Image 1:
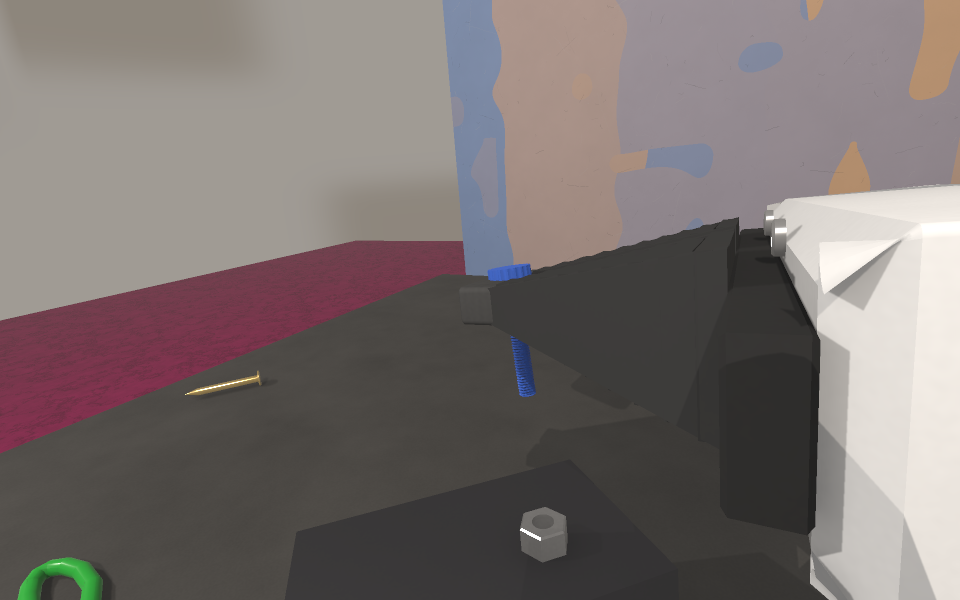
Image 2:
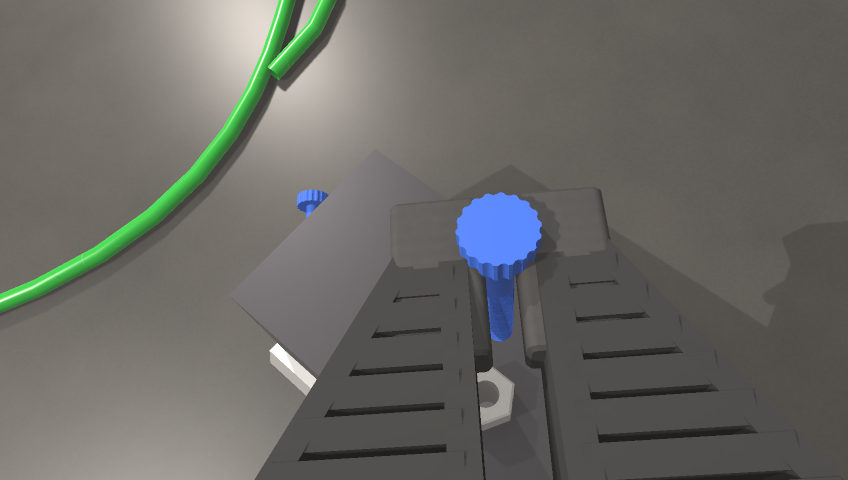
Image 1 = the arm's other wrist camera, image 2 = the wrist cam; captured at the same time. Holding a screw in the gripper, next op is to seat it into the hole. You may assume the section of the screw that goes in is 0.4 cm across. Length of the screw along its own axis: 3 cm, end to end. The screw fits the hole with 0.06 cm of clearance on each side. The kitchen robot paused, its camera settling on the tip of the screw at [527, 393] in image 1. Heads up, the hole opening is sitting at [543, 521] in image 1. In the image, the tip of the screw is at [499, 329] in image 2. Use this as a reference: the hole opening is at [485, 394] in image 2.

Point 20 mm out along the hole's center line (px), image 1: [535, 442]
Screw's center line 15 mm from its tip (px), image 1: [518, 330]
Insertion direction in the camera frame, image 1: [0.10, 0.98, 0.17]
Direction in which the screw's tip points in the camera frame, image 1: [0.16, 0.98, 0.14]
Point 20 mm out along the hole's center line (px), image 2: [482, 365]
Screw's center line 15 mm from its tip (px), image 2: [499, 285]
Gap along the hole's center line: 30 mm
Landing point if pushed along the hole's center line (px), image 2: [500, 380]
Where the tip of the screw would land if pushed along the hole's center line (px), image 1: [538, 511]
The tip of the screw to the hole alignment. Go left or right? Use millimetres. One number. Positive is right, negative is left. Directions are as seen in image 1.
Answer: 1
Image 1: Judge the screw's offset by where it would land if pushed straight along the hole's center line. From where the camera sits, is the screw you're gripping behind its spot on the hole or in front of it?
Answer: Behind
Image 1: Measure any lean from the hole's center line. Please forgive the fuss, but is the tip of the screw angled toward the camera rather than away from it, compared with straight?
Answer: Yes
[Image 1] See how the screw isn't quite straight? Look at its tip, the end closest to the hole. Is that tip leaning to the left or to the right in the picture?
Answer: Right
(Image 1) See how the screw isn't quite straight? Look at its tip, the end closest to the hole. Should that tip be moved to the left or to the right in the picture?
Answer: Left
